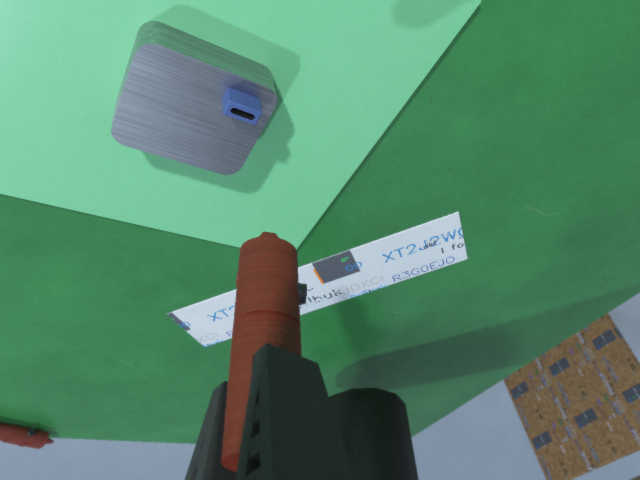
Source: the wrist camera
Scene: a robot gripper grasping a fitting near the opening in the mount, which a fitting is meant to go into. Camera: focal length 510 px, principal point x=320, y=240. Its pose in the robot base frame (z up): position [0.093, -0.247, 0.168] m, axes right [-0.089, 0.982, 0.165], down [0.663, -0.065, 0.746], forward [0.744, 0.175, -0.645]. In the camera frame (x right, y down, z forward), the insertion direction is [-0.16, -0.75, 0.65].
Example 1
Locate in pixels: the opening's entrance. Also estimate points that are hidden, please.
x=242, y=113
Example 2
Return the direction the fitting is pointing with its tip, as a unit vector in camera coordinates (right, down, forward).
[-0.06, -0.65, 0.76]
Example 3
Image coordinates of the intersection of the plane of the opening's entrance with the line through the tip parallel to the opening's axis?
x=254, y=128
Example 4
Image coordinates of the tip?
x=269, y=233
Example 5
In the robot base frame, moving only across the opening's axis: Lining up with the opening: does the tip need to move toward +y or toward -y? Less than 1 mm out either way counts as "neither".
-y
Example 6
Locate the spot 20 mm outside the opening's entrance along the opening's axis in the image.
x=247, y=152
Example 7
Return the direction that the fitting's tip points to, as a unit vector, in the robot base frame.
[0.14, 0.12, -0.98]
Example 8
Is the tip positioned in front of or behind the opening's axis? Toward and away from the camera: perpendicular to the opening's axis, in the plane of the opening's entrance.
behind
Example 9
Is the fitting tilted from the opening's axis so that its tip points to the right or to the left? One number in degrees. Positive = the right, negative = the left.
6
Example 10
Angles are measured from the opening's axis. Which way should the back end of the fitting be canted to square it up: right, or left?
It should be canted right.
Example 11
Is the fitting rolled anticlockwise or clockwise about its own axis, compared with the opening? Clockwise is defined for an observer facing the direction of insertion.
anticlockwise
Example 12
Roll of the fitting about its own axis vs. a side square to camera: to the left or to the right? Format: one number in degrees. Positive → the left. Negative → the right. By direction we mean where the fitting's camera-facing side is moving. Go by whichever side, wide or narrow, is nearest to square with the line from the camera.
-7
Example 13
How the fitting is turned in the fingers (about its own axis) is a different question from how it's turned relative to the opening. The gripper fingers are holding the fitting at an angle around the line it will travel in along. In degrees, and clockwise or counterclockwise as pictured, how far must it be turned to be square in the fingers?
25 degrees, clockwise
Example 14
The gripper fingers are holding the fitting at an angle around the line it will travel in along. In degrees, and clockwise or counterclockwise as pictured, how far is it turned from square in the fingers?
25 degrees, counterclockwise
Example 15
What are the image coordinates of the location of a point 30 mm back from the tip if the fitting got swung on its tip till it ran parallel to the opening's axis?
x=281, y=326
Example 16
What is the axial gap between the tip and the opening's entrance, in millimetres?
48 mm
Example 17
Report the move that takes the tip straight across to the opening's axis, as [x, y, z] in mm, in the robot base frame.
[-6.0, -3.9, 0.0]
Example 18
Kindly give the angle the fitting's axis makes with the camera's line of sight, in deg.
40 deg
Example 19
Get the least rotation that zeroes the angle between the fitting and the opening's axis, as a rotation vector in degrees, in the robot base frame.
[-7, 8, 0]
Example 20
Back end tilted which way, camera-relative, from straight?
Toward the camera.
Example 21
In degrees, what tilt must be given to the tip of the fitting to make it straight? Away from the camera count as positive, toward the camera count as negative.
-9°
